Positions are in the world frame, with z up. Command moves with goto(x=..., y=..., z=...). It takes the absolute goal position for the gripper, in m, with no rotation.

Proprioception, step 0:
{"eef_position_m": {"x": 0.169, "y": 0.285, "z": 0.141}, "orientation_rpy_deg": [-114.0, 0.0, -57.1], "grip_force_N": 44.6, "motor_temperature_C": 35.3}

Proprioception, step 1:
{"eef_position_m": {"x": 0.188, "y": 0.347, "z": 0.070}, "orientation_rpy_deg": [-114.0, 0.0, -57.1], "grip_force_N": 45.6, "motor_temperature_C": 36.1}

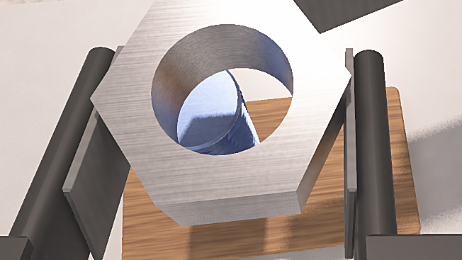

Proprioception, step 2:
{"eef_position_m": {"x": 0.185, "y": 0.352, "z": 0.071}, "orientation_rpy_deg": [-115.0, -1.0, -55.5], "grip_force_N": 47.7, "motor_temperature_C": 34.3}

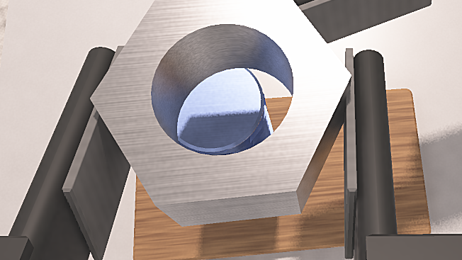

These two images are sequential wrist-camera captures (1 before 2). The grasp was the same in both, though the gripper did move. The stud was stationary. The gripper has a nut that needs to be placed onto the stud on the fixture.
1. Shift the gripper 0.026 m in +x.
goto(x=0.211, y=0.352, z=0.071)
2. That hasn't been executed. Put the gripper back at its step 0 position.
goto(x=0.169, y=0.285, z=0.141)
